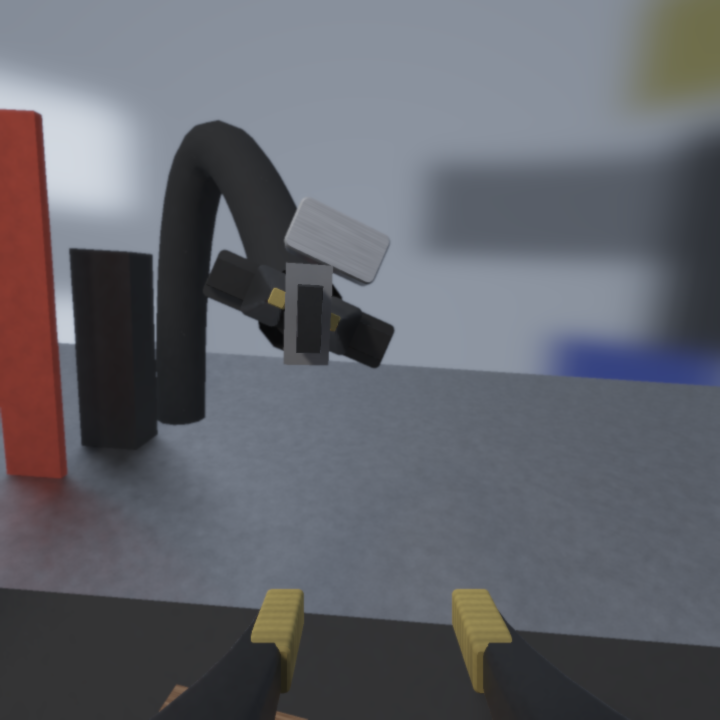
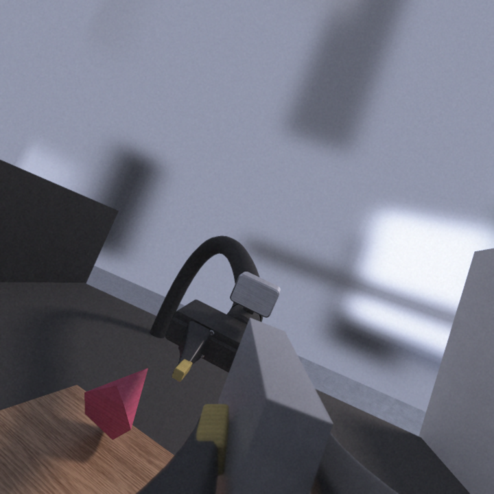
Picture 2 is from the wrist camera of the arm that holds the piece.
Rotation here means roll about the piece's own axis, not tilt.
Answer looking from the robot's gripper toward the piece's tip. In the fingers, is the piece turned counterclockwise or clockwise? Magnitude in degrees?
clockwise, 21.4 degrees

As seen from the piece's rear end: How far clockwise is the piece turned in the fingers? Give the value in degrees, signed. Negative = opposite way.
21.4

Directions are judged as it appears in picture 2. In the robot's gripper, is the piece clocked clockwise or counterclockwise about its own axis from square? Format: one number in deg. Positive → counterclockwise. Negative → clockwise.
-21.4

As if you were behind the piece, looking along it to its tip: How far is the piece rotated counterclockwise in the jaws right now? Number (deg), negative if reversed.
-21.4
